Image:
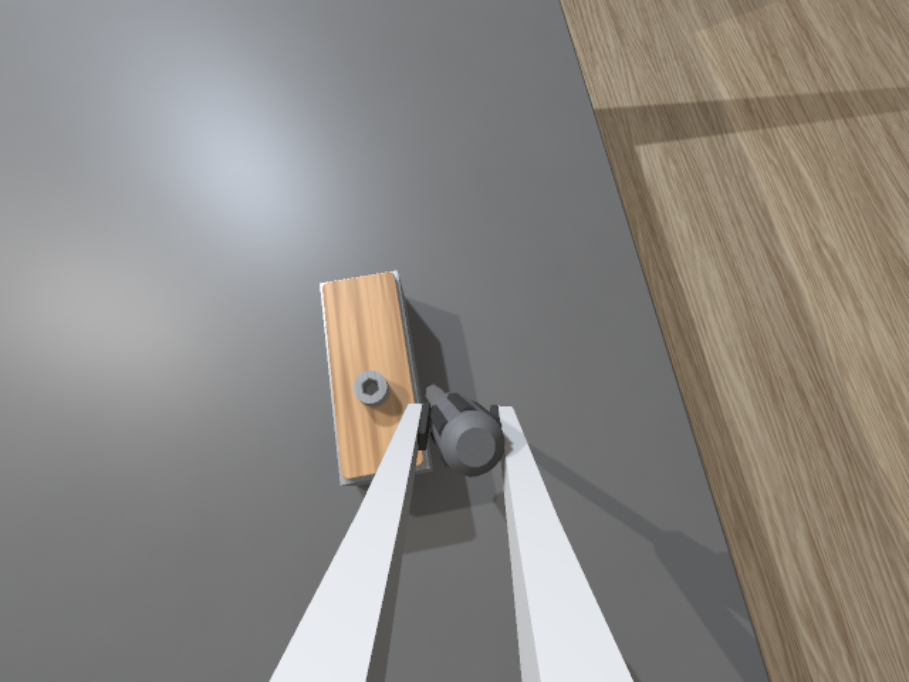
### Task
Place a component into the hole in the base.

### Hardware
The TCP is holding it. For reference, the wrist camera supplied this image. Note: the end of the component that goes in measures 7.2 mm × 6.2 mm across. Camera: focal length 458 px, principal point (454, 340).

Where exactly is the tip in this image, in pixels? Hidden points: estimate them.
(432, 392)
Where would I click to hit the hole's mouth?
(370, 386)
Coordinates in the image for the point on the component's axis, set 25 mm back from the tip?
(439, 400)
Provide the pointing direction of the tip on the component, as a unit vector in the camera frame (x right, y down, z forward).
[-0.15, -0.02, 0.99]
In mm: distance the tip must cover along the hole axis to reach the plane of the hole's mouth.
1 mm
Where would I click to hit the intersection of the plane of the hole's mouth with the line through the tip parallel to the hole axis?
(433, 392)
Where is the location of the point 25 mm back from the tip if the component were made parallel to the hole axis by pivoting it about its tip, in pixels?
(429, 378)
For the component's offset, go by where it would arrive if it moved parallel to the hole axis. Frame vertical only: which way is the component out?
Toward the bottom
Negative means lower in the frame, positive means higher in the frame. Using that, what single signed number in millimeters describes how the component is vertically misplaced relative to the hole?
-3 mm
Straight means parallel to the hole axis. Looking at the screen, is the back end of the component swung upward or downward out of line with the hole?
downward
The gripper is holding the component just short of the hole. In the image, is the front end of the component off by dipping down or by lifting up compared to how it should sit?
up
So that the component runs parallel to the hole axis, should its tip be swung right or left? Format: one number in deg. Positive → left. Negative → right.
-9
